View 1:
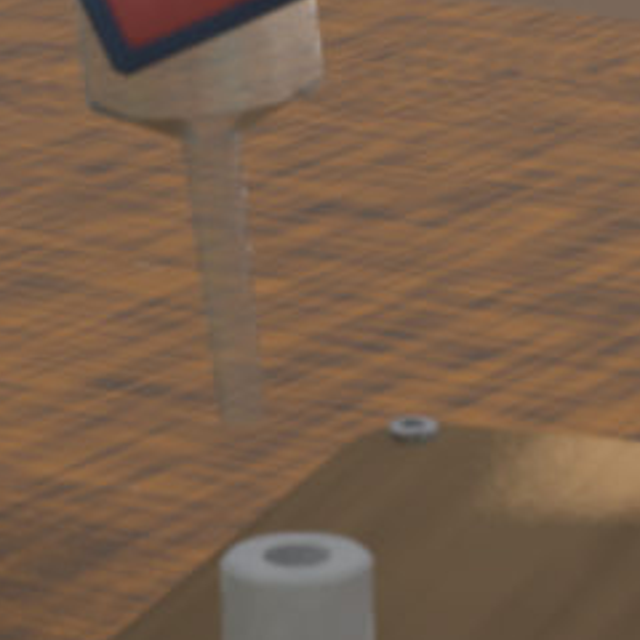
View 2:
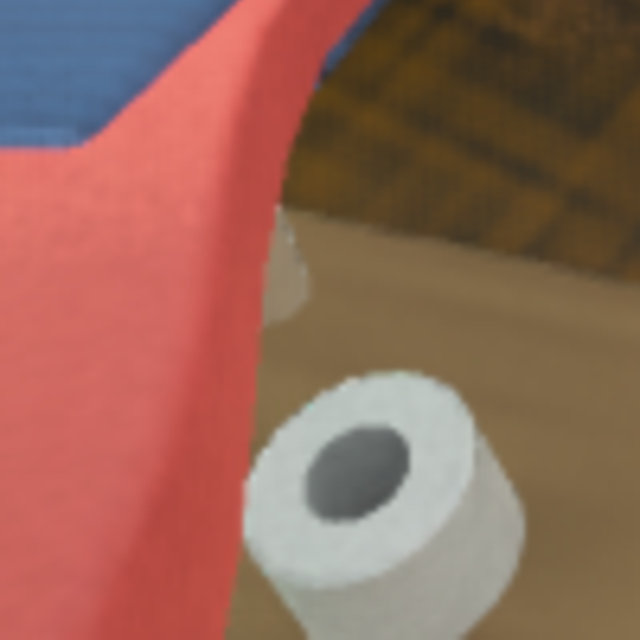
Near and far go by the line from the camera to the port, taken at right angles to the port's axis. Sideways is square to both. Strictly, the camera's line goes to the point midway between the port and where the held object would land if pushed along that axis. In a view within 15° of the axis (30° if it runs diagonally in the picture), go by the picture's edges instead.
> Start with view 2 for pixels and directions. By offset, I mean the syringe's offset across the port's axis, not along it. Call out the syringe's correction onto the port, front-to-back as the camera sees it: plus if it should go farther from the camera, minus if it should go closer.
-3.7 mm
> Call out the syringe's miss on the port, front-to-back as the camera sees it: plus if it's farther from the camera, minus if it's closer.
+3.7 mm
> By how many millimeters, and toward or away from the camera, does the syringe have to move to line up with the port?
3.7 mm toward the camera.
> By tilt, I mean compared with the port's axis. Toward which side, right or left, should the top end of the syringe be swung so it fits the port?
left
